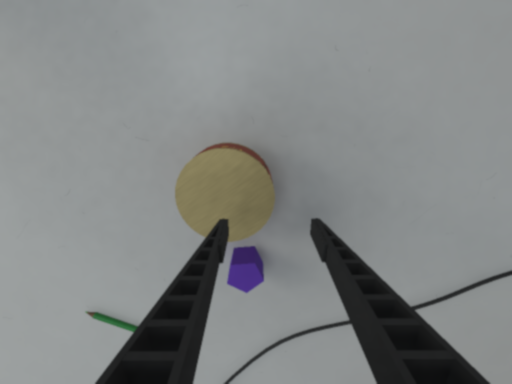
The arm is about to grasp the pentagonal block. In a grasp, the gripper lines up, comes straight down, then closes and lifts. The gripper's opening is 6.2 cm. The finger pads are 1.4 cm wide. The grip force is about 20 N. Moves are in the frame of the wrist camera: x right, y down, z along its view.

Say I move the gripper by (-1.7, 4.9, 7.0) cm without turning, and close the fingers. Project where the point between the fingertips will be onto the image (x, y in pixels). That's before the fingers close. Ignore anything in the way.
(249, 262)

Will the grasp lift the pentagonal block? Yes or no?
Yes

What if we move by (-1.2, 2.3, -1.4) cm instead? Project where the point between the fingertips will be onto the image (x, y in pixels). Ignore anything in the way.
(253, 262)

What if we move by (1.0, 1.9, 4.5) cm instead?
(277, 239)
